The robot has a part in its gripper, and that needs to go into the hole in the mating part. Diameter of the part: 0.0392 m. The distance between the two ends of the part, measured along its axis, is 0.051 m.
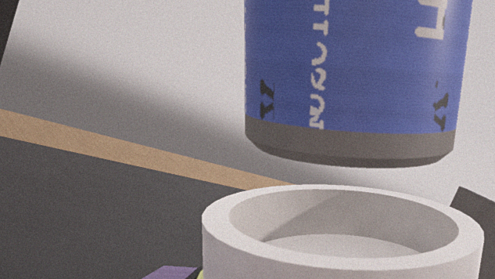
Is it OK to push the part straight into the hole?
Yes. It's lined up and straight, so guide it straight in.
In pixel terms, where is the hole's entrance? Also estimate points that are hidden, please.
(345, 216)
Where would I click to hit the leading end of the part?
(349, 148)
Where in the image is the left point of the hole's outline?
(232, 208)
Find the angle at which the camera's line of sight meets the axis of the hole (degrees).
73.5°
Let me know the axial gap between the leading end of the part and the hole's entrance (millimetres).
14 mm
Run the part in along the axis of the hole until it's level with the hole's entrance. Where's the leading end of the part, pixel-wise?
(345, 216)
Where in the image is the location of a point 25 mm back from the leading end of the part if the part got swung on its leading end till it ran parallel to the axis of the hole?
(359, 8)
